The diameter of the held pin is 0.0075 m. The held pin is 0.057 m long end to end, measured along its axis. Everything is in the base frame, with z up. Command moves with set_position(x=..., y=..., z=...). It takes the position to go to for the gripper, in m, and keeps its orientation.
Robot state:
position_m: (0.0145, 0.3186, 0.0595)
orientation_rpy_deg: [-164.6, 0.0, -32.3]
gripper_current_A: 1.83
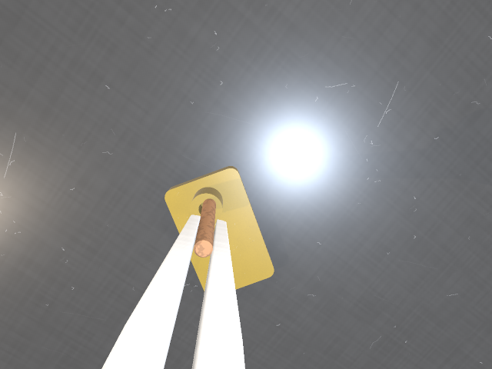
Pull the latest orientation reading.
[-164.6, 0.0, -32.3]
